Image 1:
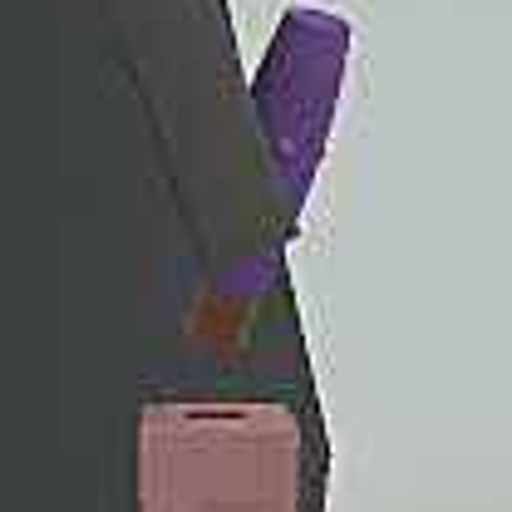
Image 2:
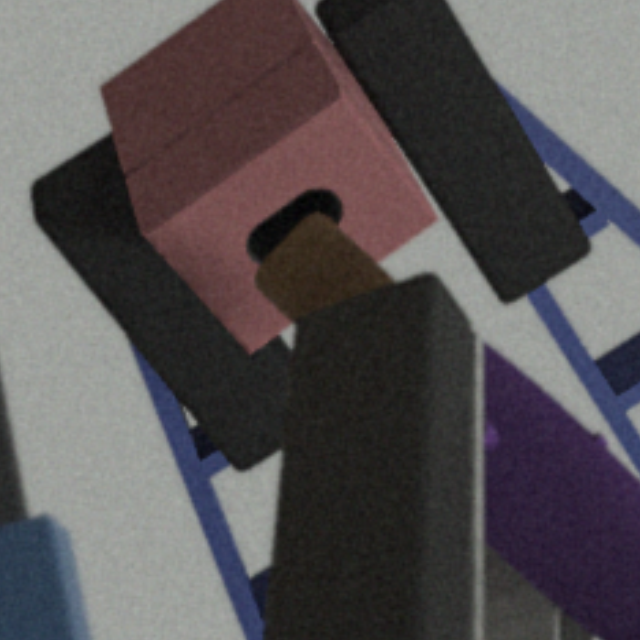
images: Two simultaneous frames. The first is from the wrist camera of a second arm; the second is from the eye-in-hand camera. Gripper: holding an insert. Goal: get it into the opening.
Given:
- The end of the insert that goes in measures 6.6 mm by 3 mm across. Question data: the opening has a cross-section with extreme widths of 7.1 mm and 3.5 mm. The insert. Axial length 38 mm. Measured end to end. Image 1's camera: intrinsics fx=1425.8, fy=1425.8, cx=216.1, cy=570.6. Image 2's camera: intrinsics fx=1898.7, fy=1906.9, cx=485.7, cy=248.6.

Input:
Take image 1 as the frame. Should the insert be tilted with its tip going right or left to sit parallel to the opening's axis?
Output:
Right
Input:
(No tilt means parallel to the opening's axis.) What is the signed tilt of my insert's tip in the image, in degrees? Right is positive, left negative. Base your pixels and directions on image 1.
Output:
-15°
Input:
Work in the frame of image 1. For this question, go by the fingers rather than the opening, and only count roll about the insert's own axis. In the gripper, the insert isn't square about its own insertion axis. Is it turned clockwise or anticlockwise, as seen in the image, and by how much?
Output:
anticlockwise, 8°
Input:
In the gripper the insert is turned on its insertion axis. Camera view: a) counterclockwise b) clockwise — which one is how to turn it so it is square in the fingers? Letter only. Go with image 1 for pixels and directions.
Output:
b
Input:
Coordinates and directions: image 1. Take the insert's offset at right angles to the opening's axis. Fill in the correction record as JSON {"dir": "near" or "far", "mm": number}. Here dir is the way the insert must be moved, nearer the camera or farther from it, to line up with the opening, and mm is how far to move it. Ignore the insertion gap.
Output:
{"dir": "near", "mm": 3.3}
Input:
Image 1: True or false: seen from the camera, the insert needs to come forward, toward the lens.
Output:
True
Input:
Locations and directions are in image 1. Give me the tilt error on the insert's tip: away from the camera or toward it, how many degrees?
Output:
Away from the camera, 29°
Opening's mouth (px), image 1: (216, 414)
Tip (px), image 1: (213, 340)
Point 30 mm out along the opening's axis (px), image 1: (216, 129)
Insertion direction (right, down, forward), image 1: [0.00, 0.96, 0.29]
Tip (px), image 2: (289, 250)
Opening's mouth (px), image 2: (294, 228)
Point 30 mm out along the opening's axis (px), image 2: (401, 473)
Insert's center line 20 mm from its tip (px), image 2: (494, 444)
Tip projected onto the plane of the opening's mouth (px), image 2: (267, 197)
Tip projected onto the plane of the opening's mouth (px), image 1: (213, 409)
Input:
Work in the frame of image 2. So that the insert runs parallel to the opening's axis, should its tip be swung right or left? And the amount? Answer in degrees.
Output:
20° right
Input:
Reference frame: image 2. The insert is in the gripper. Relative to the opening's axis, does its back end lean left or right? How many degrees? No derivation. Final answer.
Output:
20° right
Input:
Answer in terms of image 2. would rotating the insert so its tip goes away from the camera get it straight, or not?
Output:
yes
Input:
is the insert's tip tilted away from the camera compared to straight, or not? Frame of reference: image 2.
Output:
no
